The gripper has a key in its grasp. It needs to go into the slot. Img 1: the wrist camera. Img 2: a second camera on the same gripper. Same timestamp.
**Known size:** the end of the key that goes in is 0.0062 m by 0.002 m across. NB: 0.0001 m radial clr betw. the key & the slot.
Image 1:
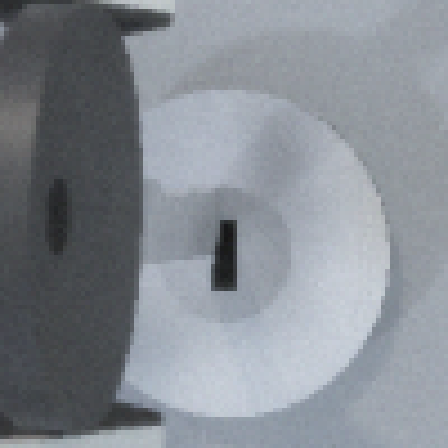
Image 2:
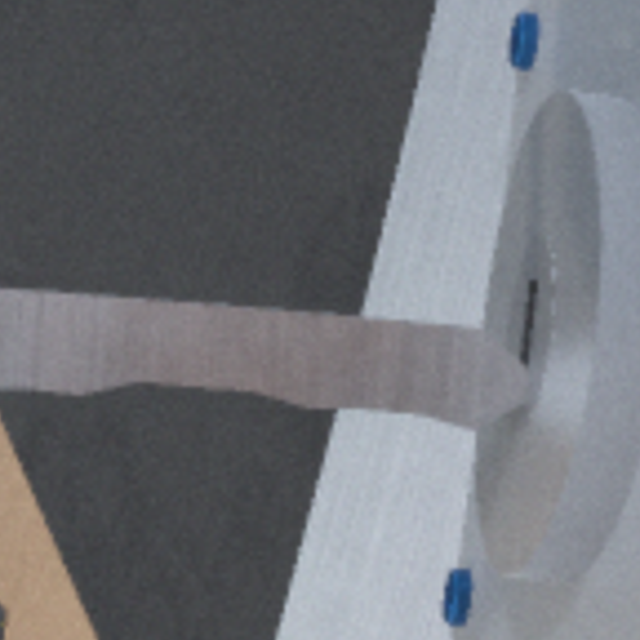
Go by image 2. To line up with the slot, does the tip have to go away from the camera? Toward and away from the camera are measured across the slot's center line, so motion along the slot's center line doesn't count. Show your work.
Tip at (524, 383), slot at (528, 332)
Gap along the axis ≈ 0.2 mm
Pushed straight in, it lands at (527, 384)
Its miss has a component of 5.0 px toward the camera
Scale that way ≈ 3.78 px/mm
Offset = 5.0 / 3.78 = 1.3 mm
Final answer: Yes
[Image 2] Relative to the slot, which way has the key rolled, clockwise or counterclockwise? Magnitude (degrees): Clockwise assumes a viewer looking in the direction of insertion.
Clockwise, 1 degree
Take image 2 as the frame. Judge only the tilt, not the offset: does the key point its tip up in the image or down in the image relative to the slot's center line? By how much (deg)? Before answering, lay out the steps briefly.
Tip at (524, 383)
30 mm back along its center line: (23, 341)
If it were straight, that would be at (23, 325)
The difference has a component of 16.1 px down in the image
At about 16.79 px/mm, that's 16.1 / 16.79 = 1.0 mm
Its tail end leans asin(1.0 / 30) = 2° that way, so its tip points up in the image
Final answer: Up, 2 degrees
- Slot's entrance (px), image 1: (224, 254)
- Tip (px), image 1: (208, 220)
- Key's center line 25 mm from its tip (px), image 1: (145, 218)
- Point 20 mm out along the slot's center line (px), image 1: (176, 269)
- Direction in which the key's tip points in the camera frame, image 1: [0.05, -0.04, 1.00]
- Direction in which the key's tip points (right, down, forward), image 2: [0.99, 0.08, -0.06]
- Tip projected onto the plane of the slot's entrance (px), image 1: (209, 220)
